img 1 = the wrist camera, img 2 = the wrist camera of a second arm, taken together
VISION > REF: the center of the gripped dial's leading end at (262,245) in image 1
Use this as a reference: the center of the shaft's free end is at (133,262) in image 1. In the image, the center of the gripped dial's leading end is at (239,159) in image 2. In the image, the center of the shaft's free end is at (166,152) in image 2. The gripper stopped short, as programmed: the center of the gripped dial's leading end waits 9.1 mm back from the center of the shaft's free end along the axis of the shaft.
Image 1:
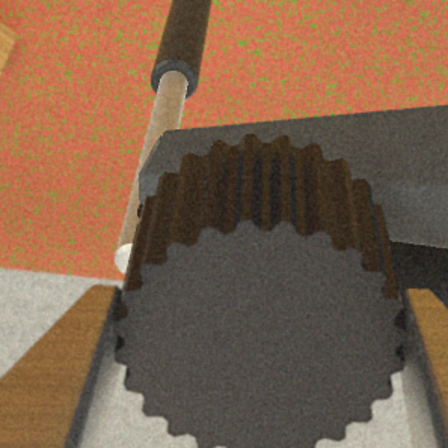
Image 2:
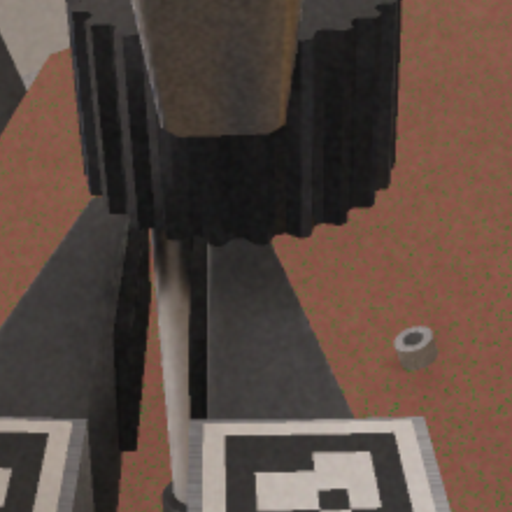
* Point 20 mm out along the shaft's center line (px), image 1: (112,353)
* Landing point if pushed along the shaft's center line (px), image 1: (262,209)
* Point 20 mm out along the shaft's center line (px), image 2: (156,7)
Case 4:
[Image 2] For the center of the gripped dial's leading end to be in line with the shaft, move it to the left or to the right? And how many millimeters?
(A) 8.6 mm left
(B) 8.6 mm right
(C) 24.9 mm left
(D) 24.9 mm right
A
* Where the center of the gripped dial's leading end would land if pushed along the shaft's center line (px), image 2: (241,229)
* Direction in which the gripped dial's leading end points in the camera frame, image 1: [0.00, -0.37, 0.93]
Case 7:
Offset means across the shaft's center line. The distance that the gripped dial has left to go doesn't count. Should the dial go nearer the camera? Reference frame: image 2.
No
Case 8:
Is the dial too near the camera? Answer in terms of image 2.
Yes
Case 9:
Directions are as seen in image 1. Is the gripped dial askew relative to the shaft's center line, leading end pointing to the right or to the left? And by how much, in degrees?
0 degrees
